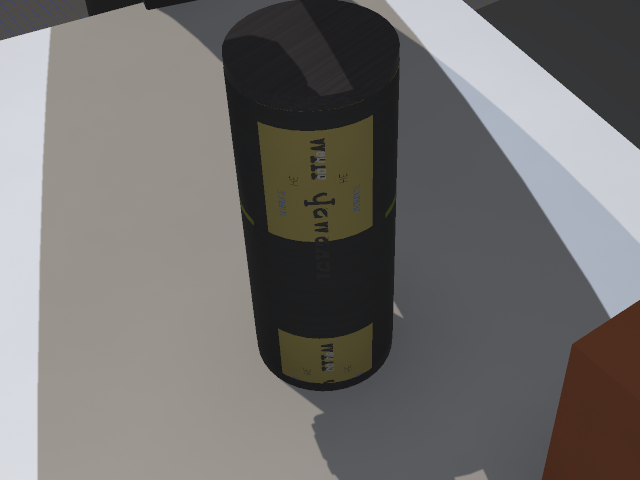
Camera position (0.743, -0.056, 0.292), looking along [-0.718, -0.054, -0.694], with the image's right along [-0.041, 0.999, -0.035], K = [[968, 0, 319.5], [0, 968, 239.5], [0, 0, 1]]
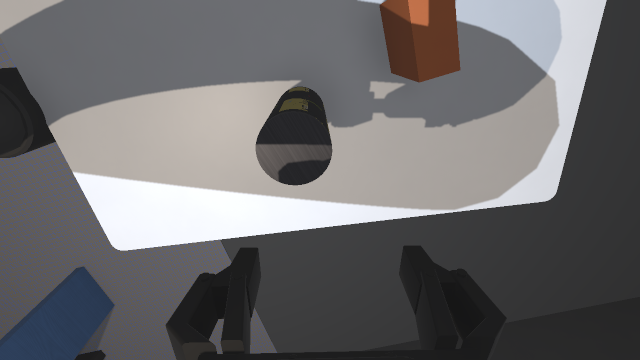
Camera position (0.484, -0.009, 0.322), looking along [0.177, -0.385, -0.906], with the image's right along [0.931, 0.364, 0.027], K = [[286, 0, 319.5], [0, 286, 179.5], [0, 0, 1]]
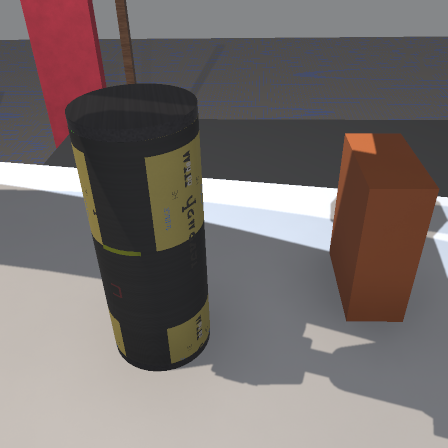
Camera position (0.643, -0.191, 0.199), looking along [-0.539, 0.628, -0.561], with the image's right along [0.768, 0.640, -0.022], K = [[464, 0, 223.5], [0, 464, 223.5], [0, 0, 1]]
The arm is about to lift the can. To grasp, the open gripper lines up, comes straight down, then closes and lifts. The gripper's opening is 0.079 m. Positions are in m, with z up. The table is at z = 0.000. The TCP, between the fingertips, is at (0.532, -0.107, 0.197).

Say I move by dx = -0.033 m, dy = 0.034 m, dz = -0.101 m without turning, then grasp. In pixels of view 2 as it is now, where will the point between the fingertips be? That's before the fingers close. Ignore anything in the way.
(301, 135)

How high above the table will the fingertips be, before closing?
0.096 m

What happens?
It's held firmly, and lifts cleanly.
